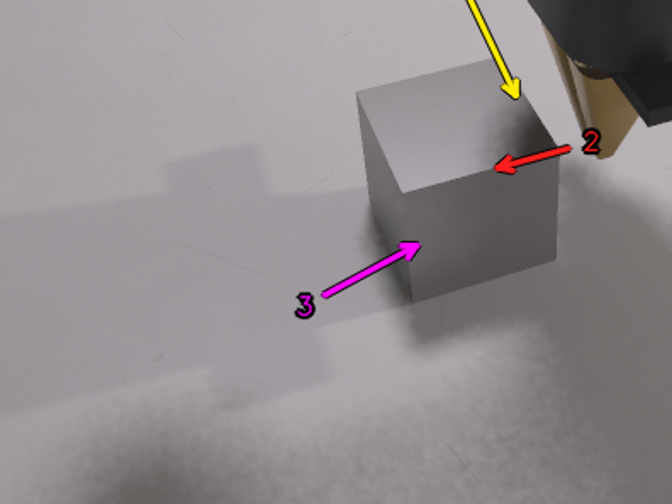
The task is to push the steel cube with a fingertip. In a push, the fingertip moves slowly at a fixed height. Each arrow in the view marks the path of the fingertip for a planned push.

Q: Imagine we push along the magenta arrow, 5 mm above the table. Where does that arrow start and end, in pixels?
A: From (324, 295) to (416, 245)

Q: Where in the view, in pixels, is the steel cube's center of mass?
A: (457, 177)

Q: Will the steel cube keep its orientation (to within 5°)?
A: Yes.
